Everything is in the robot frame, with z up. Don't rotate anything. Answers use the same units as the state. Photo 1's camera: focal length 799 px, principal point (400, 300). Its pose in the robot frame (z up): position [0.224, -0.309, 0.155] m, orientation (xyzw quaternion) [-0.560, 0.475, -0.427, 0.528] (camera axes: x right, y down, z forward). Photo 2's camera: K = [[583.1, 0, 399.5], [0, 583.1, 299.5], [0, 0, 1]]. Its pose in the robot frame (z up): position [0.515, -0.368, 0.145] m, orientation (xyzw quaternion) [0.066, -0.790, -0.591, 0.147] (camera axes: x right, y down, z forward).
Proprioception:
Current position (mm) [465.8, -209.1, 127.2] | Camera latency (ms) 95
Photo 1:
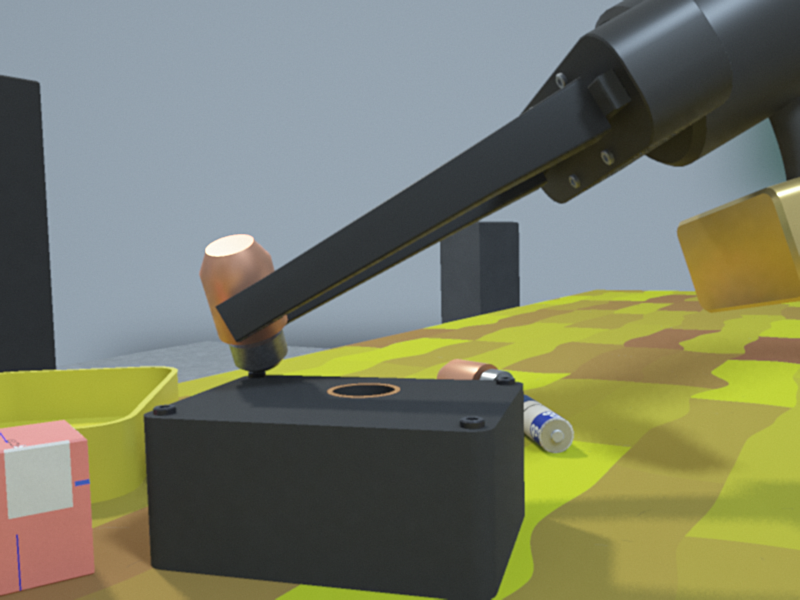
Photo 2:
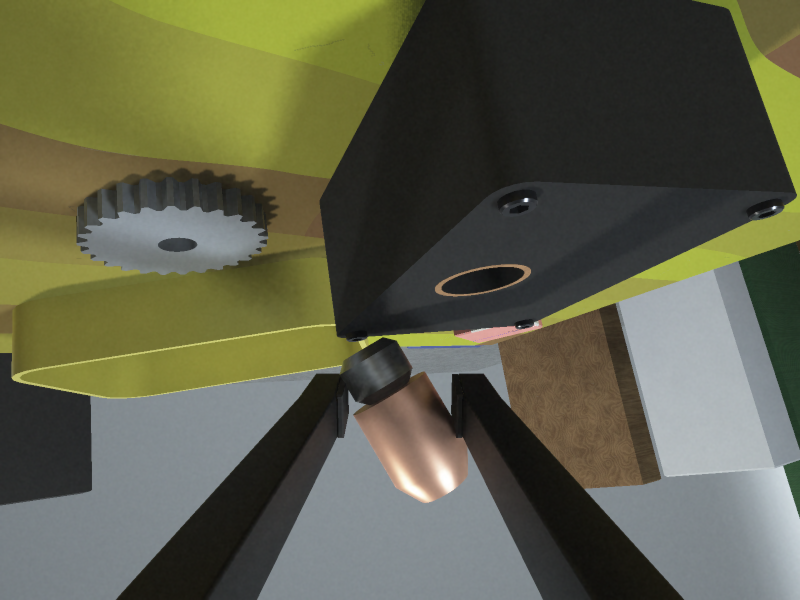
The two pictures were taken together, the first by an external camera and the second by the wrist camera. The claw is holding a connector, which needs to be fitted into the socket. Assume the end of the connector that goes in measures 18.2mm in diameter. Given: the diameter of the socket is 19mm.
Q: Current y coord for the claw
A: -209.1 mm
